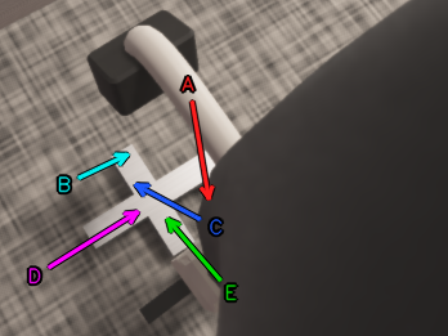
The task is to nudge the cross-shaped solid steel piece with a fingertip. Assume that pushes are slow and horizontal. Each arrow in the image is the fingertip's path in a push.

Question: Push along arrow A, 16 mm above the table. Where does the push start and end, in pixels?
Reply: From (192, 102) to (208, 198)

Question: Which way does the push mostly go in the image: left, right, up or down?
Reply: down

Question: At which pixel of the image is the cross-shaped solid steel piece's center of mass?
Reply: (151, 200)

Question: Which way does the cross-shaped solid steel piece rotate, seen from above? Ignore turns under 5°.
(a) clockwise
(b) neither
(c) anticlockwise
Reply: a
